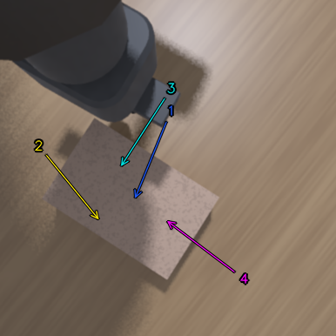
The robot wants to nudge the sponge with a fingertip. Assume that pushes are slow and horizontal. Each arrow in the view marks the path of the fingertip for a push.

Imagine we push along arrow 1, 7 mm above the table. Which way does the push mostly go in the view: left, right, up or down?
down

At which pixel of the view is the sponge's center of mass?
(133, 197)

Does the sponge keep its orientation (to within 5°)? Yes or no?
Yes
